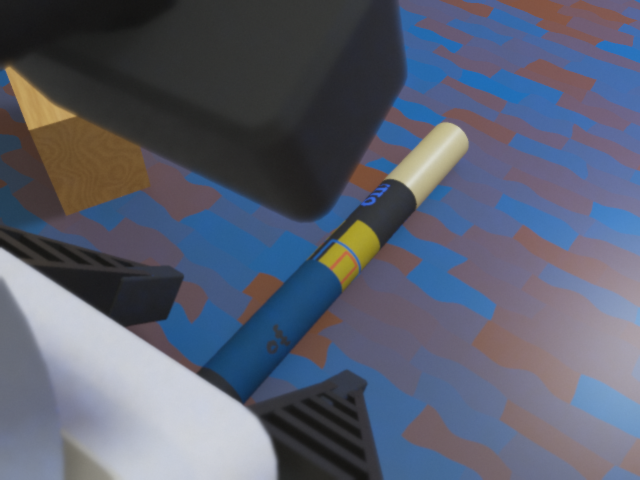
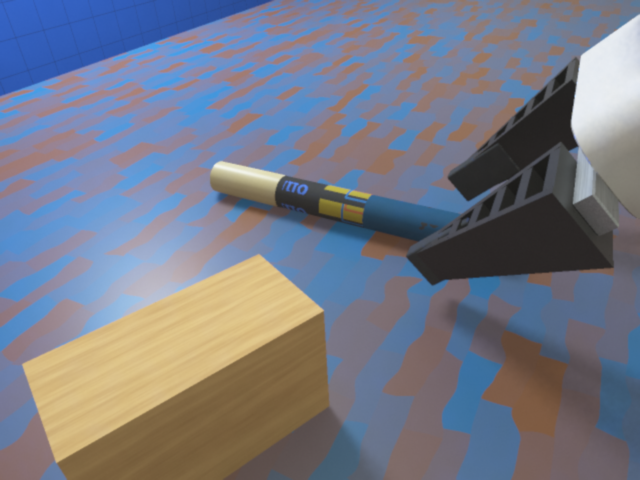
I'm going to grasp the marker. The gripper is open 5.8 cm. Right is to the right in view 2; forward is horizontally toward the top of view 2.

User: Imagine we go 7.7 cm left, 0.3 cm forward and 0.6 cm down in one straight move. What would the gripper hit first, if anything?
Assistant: The marker
